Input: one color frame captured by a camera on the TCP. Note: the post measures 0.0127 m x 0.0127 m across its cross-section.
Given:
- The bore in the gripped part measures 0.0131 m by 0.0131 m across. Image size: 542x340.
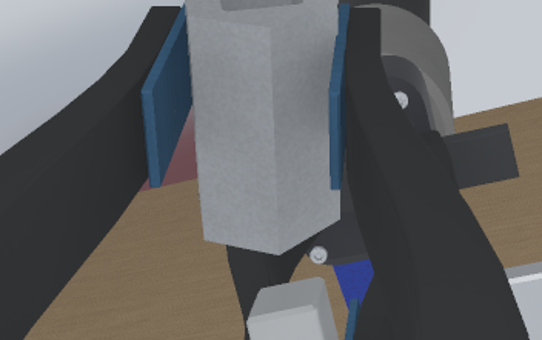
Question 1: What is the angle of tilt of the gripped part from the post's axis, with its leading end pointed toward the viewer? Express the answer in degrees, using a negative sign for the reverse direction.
-20
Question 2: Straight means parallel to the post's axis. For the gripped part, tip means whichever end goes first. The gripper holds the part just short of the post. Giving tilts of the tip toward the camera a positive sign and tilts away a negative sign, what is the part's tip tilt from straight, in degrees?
-20°
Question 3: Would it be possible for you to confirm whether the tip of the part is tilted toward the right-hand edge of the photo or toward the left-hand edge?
It is tilted toward the left-hand edge.
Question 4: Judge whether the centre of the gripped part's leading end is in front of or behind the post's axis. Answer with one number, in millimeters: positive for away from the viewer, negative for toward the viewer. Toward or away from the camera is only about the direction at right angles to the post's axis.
2.8
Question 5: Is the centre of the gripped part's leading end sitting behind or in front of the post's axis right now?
Behind
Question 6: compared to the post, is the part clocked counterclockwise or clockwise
counterclockwise
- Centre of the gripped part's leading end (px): (268, 206)
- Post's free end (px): (285, 296)
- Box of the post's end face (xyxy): [249, 276, 319, 317]
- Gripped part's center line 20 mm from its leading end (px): (264, 110)
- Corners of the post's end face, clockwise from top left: (260, 288), (319, 276), (311, 304), (249, 317)
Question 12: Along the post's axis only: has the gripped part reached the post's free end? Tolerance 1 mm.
No
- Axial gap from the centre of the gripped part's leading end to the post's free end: 15.5 mm
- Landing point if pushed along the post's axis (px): (288, 288)
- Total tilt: 22 degrees
